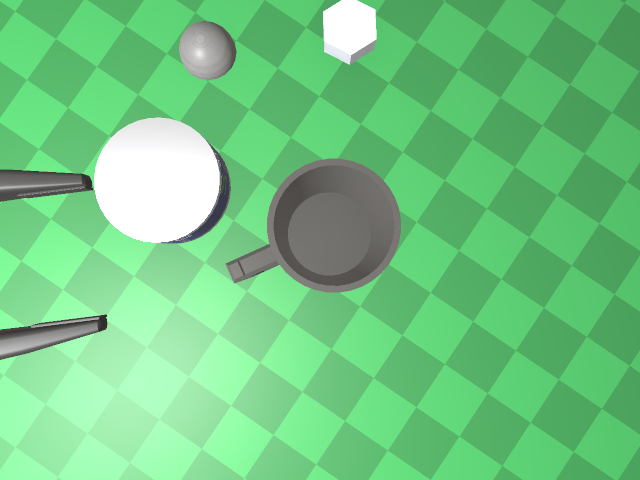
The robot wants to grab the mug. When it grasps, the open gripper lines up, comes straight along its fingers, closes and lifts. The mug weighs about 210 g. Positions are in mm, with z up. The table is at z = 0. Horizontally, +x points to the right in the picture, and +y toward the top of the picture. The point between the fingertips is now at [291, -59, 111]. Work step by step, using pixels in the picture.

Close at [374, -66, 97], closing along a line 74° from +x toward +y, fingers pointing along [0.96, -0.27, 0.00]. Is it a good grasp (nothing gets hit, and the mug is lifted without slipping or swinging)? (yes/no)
Open fingertips: [254, 324] and [286, 209]
Their height above the table: 97 mm
Way in: a finger hits the mug at [271, 204].
Answer: no
